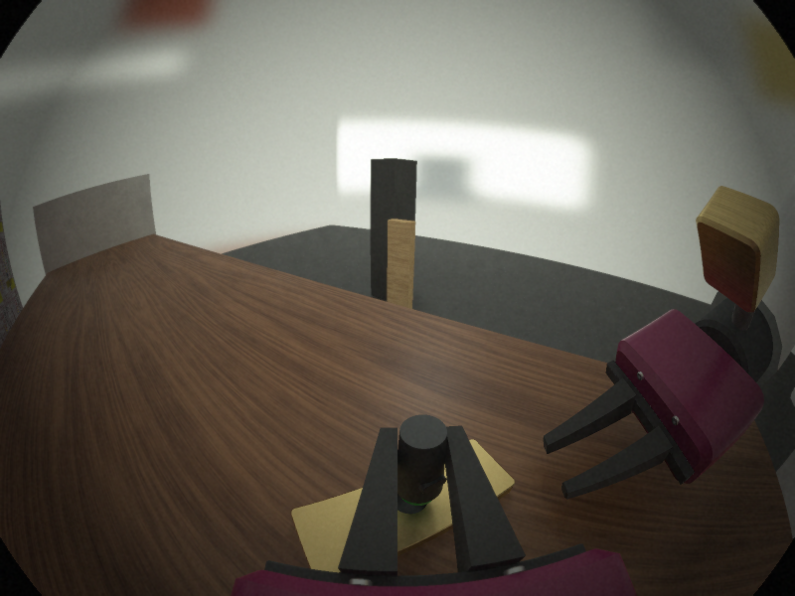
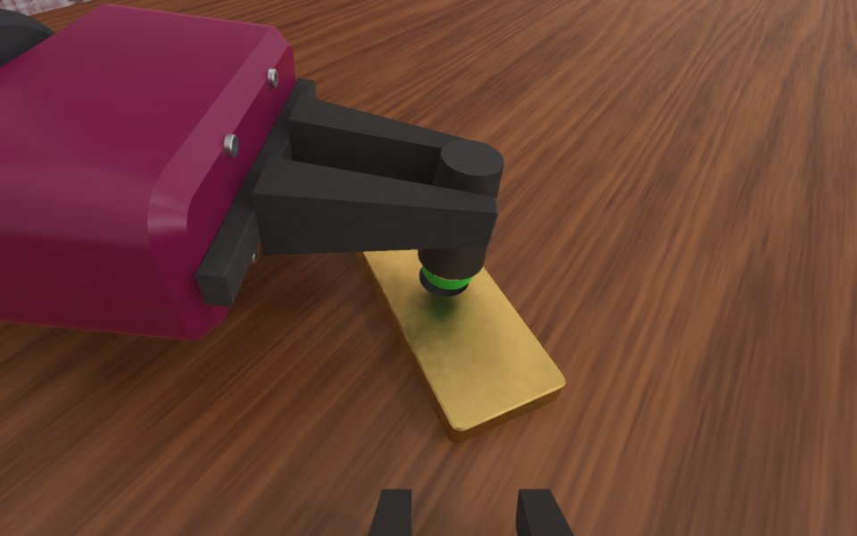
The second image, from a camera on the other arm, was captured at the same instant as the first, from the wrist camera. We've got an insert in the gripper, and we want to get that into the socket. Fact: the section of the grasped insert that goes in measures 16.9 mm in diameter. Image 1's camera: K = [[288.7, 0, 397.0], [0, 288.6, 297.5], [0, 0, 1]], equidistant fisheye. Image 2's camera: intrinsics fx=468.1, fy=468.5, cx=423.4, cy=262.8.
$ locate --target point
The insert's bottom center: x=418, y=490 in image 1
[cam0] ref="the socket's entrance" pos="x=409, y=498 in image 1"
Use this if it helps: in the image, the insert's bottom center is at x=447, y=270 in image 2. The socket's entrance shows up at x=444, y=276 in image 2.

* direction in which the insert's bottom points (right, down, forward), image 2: [-0.11, 0.70, 0.71]
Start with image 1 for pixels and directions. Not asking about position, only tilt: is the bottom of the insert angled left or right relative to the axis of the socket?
right
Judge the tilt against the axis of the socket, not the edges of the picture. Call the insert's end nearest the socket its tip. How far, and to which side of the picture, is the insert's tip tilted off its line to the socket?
2° to the right
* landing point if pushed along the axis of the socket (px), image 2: x=445, y=284
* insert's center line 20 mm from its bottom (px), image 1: x=420, y=467
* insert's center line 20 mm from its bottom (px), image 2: x=457, y=224
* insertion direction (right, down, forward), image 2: [-0.07, 0.69, 0.72]
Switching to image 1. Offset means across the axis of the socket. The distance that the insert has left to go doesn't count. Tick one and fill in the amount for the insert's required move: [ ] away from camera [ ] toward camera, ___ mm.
Toward camera, 0.9 mm
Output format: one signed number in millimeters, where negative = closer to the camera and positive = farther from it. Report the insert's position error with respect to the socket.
0.9
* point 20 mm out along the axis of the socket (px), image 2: x=450, y=233
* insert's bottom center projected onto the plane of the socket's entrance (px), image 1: x=416, y=497
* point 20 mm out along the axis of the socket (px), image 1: x=412, y=478
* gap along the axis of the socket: 6.7 mm
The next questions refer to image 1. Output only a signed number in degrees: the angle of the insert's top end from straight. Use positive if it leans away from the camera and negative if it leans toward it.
2
